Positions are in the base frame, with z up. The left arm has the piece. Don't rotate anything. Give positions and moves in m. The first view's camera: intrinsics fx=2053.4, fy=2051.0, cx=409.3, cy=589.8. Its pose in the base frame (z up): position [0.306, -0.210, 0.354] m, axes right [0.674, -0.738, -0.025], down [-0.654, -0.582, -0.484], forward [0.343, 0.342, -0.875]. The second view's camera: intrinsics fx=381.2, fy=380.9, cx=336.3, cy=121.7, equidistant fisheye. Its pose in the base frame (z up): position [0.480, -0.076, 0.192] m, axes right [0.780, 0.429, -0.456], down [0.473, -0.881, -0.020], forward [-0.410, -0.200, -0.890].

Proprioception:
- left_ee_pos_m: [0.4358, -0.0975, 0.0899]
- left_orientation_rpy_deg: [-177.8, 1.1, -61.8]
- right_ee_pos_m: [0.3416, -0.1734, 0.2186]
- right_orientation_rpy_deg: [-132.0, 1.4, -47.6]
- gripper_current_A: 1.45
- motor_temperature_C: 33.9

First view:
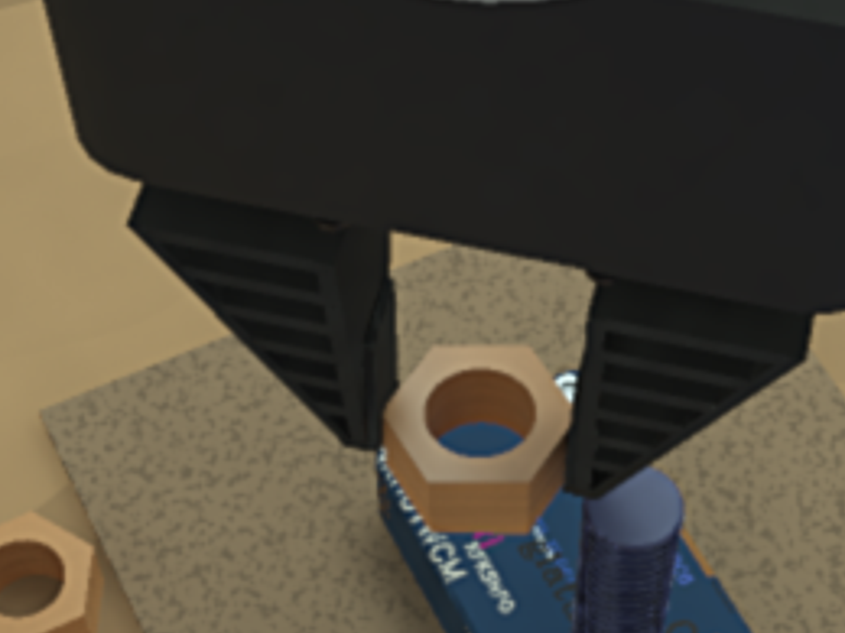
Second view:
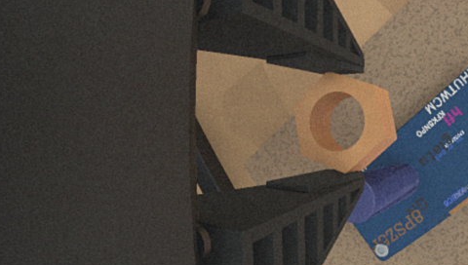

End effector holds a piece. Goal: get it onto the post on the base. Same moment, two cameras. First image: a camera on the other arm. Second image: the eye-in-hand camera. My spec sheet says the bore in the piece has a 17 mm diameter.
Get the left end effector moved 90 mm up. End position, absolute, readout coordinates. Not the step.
[0.4358, -0.0975, 0.1799]
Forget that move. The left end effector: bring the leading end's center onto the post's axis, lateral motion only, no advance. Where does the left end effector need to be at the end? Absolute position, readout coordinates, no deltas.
[0.4467, -0.1194, 0.0899]
